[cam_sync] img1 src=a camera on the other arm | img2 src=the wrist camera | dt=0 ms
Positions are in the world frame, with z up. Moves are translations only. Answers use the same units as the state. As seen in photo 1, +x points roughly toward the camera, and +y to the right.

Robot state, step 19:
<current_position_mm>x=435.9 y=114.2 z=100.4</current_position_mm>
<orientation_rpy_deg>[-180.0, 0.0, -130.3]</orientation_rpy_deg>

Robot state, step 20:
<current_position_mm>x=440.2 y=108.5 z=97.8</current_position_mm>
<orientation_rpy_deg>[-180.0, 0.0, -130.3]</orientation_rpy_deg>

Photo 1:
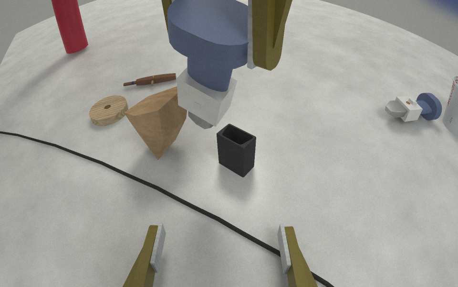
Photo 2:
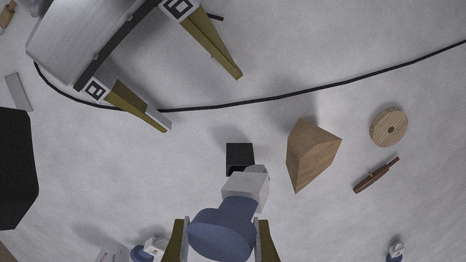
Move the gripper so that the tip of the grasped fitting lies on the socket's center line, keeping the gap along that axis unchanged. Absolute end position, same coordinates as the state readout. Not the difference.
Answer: x=436.0 y=128.7 z=97.8
